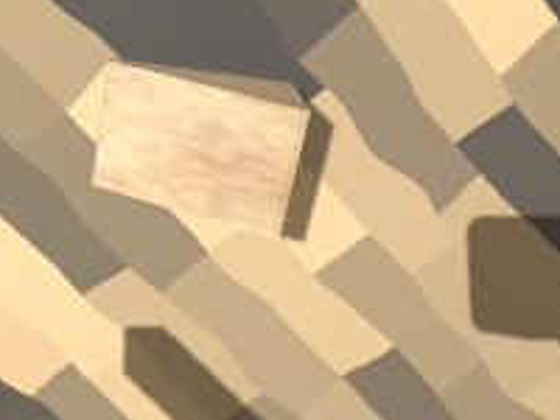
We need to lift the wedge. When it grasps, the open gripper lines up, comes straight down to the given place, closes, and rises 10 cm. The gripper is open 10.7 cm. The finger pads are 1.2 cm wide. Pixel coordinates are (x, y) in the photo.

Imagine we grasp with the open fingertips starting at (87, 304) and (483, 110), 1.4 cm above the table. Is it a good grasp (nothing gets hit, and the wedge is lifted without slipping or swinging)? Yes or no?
No
